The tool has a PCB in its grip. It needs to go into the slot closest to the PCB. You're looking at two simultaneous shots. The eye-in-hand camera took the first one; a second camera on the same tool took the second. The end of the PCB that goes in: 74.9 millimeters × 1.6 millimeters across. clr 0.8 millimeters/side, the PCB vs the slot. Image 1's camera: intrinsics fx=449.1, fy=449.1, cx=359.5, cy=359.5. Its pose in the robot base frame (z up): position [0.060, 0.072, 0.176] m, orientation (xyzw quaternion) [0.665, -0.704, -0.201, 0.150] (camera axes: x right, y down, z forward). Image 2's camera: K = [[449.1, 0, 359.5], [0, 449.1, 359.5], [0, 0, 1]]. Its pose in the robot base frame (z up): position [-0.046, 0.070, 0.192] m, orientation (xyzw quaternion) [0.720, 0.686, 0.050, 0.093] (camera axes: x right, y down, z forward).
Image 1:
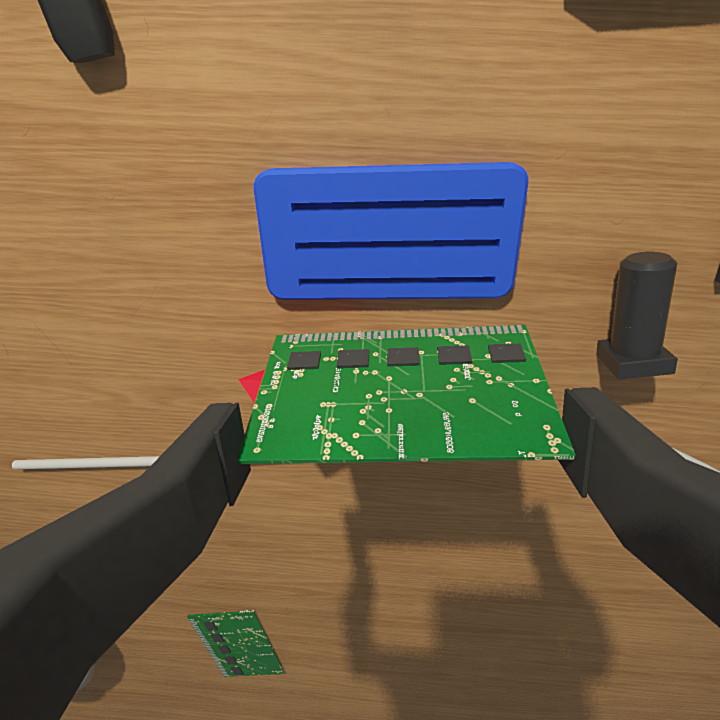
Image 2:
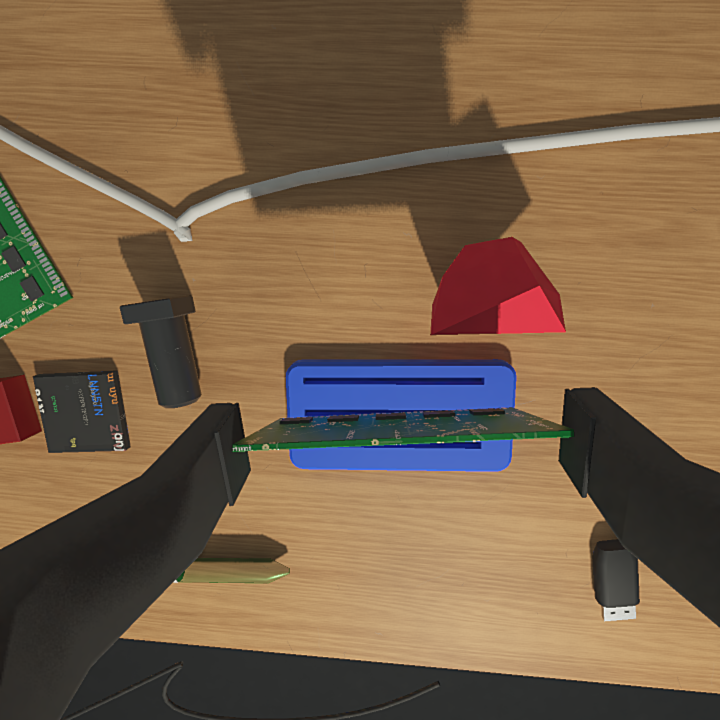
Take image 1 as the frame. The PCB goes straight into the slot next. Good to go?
Not yet. Tilt the PCB's rear end 12° toward the camera, pivoting on its leading end. Roll it 3° clockwise, as seen from its rear end. Then push it straight in.
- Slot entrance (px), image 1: [395, 281]
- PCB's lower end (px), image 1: [397, 331]
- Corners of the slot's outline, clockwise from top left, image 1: [298, 278], [495, 276], [494, 284], [299, 286]
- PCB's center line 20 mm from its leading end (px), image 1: [398, 376]
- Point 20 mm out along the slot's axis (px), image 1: [396, 300]
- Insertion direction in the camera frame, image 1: [0.06, -0.48, 0.87]
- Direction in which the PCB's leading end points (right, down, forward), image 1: [0.05, -0.65, 0.76]
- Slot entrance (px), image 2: [392, 381]
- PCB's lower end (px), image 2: [394, 415]
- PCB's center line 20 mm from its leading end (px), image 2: [396, 423]
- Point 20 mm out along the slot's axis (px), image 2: [393, 394]
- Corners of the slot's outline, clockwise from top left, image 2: [303, 377], [484, 377], [483, 384], [303, 384]
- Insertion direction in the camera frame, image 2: [0.06, -0.20, 0.98]
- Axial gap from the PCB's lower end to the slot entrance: 45.2 mm
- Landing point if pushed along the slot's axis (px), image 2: [392, 380]
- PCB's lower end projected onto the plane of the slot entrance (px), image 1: [395, 282]
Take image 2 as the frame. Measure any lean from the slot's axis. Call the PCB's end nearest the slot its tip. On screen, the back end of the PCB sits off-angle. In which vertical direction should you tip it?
Down
